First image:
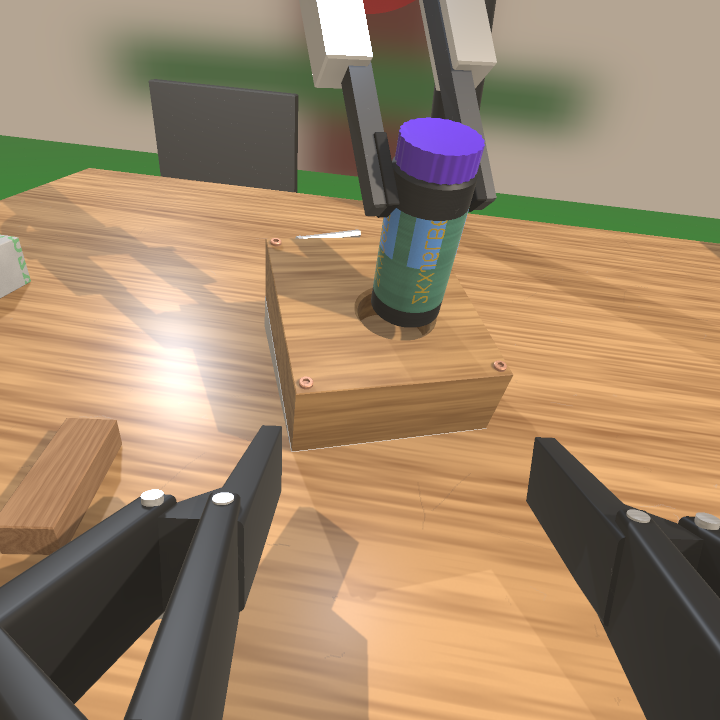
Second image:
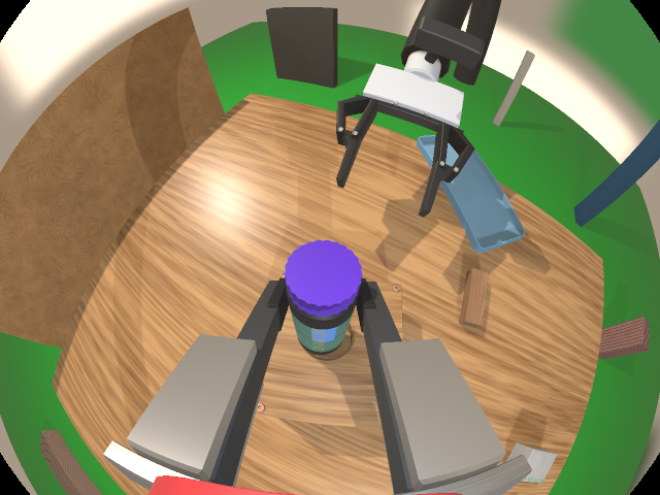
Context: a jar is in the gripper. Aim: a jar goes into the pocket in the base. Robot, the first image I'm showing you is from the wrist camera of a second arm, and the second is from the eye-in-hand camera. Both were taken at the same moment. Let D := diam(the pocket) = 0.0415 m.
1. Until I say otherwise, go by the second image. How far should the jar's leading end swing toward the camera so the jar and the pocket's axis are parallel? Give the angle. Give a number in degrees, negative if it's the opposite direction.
-1
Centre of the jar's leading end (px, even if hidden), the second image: (320, 332)
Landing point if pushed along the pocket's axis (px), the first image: (403, 310)
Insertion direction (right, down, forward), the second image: [-0.01, 0.60, 0.80]

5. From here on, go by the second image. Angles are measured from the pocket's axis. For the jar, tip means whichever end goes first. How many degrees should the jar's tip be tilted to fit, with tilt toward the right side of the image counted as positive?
2°
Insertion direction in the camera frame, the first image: [-0.13, 0.69, 0.71]
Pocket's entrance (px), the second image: (327, 333)
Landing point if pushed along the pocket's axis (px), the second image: (320, 333)
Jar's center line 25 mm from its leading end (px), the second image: (321, 322)
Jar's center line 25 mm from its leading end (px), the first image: (412, 269)
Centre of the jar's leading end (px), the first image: (404, 306)
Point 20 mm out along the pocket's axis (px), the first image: (402, 282)

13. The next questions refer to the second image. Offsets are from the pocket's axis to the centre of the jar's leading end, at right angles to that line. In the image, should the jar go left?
No

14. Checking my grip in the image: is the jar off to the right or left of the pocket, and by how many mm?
Left, 5.0 mm
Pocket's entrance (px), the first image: (395, 311)
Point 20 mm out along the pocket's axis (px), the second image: (327, 325)

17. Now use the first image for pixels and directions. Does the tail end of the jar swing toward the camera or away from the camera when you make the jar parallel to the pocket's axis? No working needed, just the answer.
Away

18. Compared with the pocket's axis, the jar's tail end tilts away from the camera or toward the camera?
Toward
